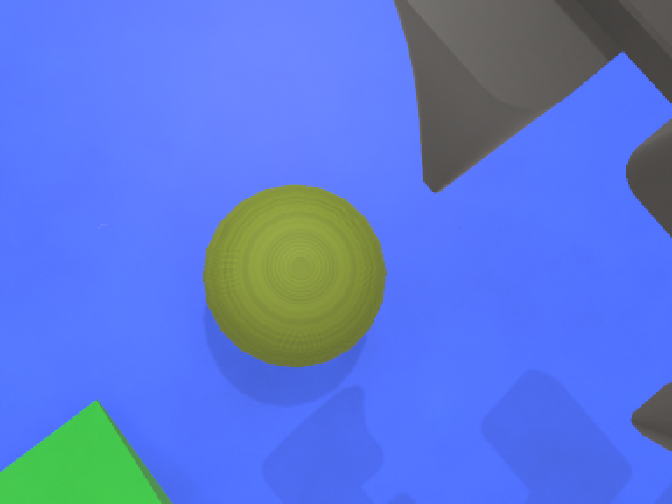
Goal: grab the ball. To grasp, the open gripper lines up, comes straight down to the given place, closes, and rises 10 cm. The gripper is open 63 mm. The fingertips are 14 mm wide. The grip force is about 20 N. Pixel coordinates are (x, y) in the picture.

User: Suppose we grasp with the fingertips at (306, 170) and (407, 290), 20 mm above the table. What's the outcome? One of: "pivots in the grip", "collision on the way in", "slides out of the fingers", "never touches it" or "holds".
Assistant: slides out of the fingers
